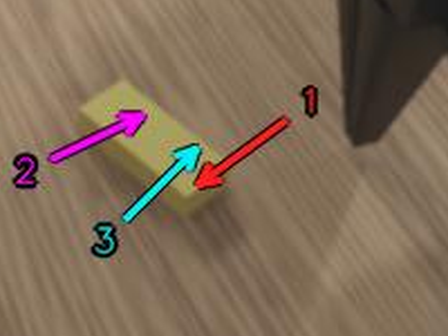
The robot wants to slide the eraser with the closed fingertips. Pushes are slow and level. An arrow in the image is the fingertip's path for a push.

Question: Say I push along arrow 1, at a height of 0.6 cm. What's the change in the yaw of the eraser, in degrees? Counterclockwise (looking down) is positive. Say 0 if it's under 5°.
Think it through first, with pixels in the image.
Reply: The push goes from [285, 121] to [199, 183].
In the image, it goes mostly left.
The center of mass is at [152, 146].
The push's line passes below the center of mass.
Pushing left, below the center of mass, turns it clockwise.
Answer: -26
